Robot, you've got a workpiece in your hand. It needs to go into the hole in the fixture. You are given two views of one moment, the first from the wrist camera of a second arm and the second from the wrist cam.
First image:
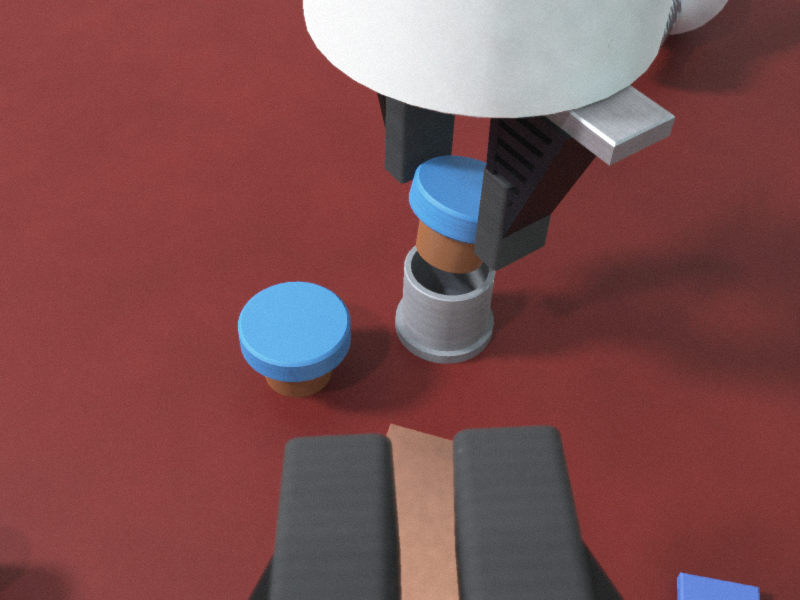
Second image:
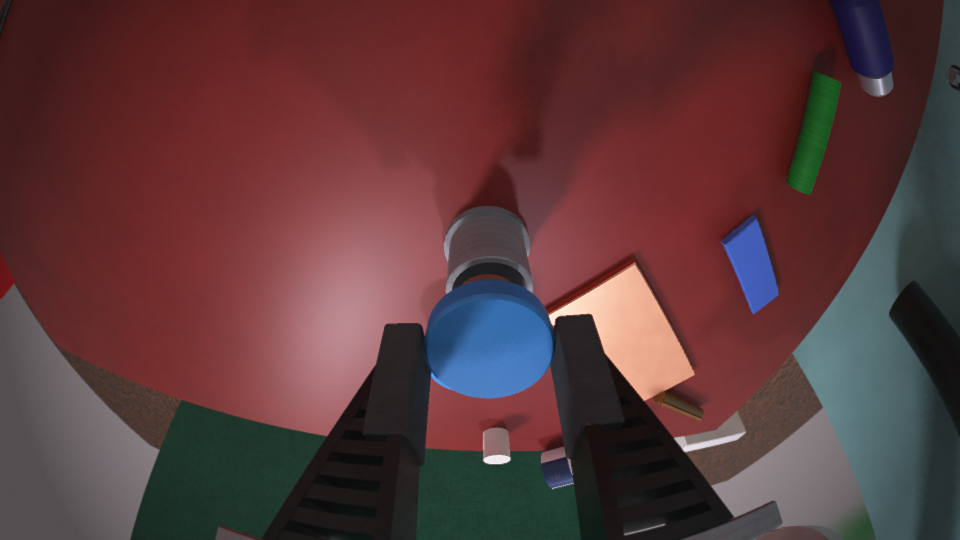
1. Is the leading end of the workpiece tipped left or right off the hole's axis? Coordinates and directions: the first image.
left
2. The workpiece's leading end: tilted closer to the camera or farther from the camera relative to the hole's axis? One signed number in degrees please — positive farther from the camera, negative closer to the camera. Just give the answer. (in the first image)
-9
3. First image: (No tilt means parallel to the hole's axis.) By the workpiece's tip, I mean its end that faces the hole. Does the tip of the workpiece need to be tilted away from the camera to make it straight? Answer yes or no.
yes
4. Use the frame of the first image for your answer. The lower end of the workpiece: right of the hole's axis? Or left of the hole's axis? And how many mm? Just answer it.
left, 1 mm
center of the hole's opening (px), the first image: (449, 266)
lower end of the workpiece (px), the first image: (449, 251)
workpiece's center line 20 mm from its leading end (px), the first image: (467, 197)
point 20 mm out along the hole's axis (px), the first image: (454, 218)
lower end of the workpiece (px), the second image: (487, 305)
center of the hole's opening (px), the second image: (489, 292)
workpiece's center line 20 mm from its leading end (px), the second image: (489, 344)
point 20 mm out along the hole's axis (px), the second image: (492, 341)
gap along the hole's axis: 6 mm
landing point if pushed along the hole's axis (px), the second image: (486, 292)
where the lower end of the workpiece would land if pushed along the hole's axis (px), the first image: (448, 264)
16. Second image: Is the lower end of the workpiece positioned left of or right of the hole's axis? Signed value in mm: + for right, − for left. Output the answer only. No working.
-1
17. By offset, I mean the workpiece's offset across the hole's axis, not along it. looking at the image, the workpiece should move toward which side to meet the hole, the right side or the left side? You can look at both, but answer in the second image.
the right side
